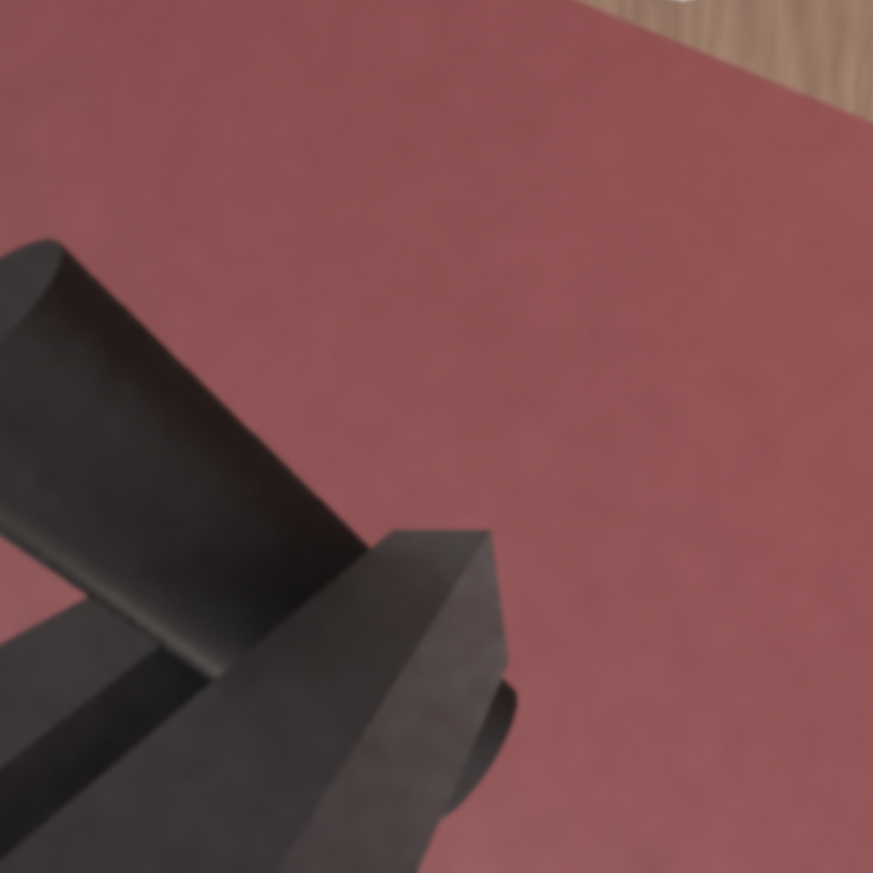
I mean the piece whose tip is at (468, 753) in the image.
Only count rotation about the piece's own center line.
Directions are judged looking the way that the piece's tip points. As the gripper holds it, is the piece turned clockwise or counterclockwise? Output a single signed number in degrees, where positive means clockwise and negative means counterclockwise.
18

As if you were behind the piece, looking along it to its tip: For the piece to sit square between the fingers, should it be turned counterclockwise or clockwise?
Counterclockwise
